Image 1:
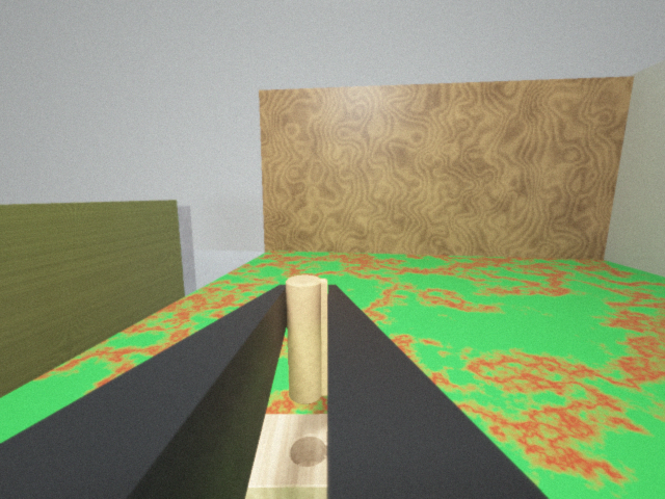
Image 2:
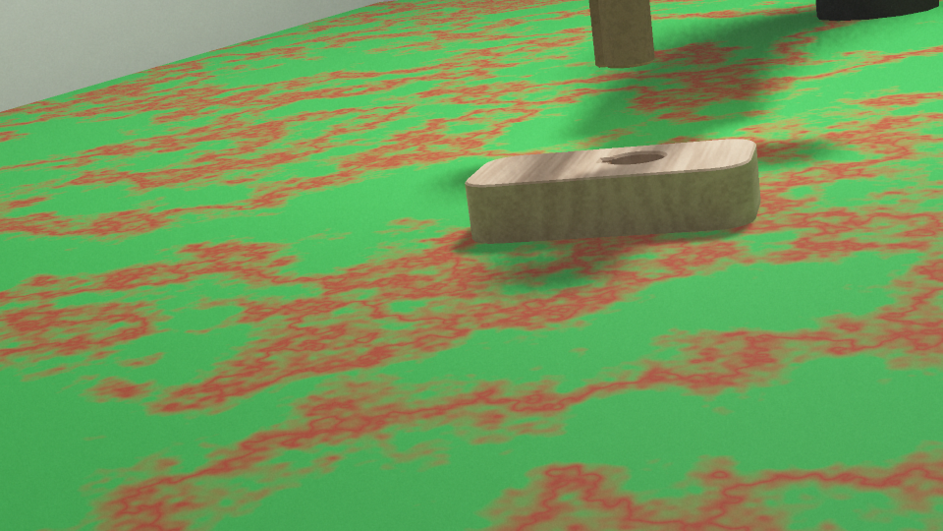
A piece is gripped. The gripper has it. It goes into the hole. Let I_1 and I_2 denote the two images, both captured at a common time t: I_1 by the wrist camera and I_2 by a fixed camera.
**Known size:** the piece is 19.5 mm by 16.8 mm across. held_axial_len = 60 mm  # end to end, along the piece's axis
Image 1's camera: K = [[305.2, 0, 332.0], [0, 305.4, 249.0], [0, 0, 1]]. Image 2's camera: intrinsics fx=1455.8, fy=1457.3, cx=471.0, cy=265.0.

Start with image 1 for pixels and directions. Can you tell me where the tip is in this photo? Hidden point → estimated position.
[305, 394]
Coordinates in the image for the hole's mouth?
[308, 449]
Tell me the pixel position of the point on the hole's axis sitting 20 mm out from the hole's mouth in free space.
[308, 415]
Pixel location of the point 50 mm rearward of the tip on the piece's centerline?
[304, 299]
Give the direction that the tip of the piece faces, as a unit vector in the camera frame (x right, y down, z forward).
[0.00, 0.98, 0.18]
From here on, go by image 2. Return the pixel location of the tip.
[629, 64]
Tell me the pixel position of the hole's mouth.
[636, 157]
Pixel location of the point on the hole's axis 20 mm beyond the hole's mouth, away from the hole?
[630, 99]
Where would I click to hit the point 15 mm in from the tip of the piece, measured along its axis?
[625, 19]
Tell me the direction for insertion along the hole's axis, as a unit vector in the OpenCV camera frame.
[0.13, 0.96, 0.26]
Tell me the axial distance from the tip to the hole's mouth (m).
0.0316 m
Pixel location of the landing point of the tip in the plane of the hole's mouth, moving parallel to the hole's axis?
[639, 157]
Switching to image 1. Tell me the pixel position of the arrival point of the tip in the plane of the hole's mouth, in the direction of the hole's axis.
[306, 448]
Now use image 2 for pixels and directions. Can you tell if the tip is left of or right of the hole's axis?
Right
